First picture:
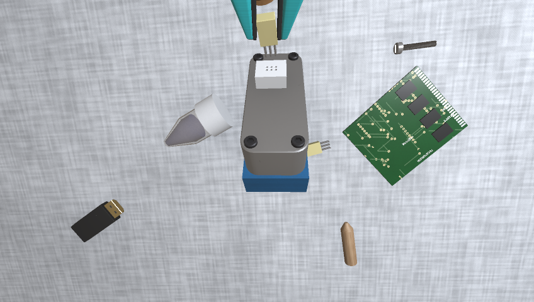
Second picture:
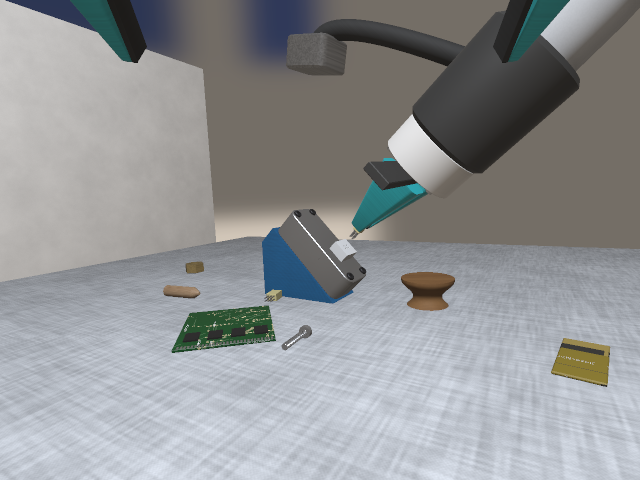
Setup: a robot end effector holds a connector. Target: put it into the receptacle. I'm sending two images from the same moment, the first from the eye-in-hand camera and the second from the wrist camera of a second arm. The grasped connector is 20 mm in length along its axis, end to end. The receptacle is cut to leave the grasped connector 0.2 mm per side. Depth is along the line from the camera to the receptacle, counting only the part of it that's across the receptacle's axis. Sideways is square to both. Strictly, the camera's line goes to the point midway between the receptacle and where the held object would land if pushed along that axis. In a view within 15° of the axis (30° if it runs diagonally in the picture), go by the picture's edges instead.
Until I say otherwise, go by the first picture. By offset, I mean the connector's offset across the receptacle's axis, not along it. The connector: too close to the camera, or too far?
Too close
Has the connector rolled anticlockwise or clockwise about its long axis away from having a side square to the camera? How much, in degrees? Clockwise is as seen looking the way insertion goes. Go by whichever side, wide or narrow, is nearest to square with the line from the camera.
Hard to tell from this view: somewhere between 33 degrees clockwise and 2 degrees anticlockwise. A closer look or another angle would help.
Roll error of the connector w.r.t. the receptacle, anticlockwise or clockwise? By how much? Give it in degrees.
Unclear from this view: probably between 4 degrees clockwise and 28 degrees anticlockwise. I'd look again from closer, or from another side.
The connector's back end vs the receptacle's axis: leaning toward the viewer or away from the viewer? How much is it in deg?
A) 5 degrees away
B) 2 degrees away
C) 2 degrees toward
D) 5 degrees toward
D
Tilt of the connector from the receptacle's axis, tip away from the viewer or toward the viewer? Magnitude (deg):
5 degrees away
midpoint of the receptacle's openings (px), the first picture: (270, 68)
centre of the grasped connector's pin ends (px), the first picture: (271, 54)
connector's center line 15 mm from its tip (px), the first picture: (266, 27)
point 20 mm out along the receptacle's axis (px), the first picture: (269, 33)
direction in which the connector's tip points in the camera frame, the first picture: [0.14, 0.49, 0.86]
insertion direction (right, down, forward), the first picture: [0.06, 0.56, 0.82]
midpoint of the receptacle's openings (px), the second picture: (346, 246)
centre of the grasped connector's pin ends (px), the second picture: (352, 237)
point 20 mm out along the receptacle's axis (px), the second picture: (361, 230)
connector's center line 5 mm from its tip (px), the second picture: (355, 232)
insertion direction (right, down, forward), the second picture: [-0.58, 0.66, 0.47]
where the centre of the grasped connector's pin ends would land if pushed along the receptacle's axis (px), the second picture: (344, 245)
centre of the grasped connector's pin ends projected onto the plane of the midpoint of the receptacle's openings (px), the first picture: (271, 70)
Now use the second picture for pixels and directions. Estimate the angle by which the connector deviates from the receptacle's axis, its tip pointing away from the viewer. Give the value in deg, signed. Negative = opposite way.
-6
